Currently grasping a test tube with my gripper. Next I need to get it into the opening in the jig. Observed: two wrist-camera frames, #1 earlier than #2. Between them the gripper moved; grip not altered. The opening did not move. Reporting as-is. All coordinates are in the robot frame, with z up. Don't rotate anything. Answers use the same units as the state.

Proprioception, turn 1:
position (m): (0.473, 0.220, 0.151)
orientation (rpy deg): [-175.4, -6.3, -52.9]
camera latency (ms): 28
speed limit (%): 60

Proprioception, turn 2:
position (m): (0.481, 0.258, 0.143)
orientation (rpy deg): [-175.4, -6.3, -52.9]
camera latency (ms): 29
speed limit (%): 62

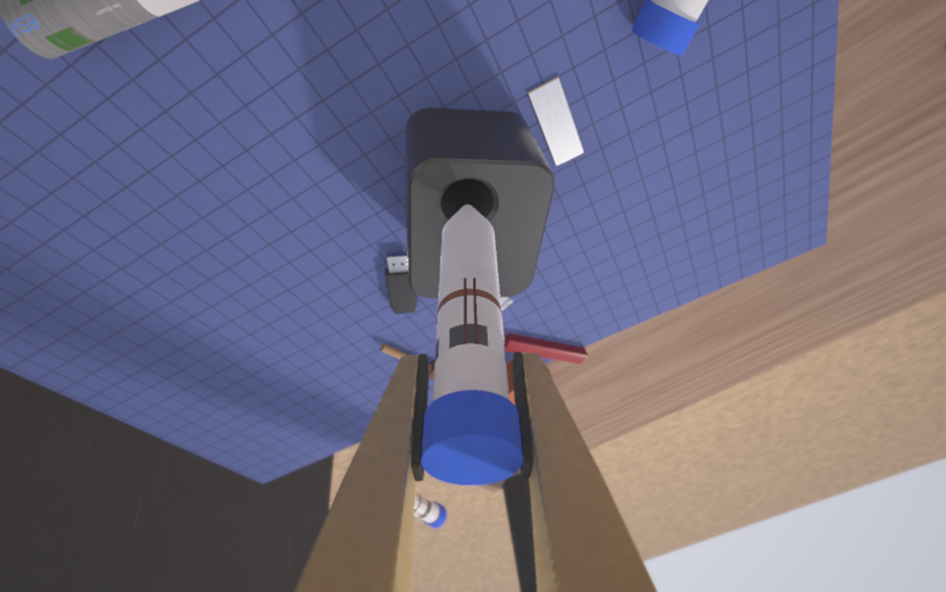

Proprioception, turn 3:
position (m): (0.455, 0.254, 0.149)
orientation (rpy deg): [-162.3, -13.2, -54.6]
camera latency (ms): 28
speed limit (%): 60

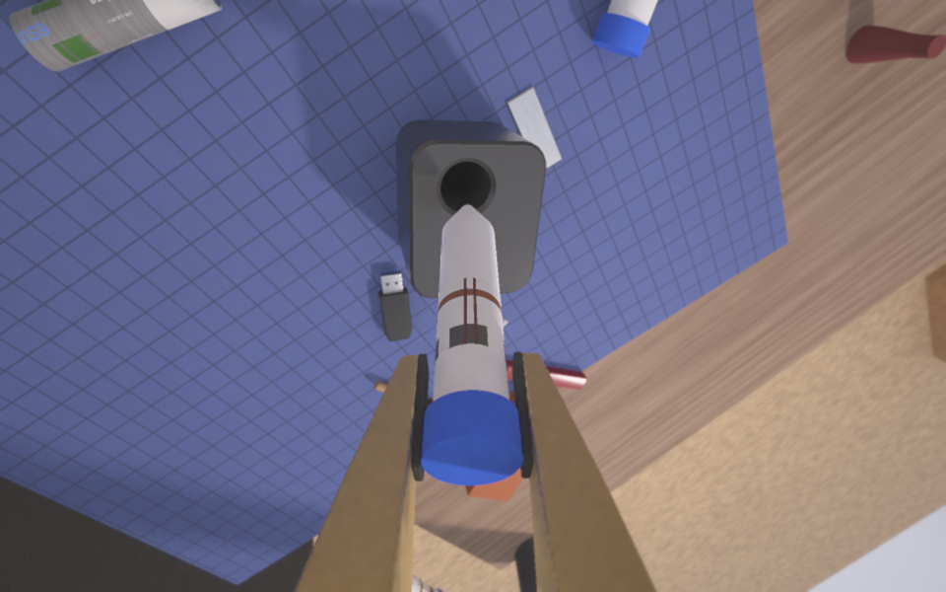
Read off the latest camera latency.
28 ms

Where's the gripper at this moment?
(0.455, 0.254, 0.149)

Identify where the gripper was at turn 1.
(0.473, 0.220, 0.151)
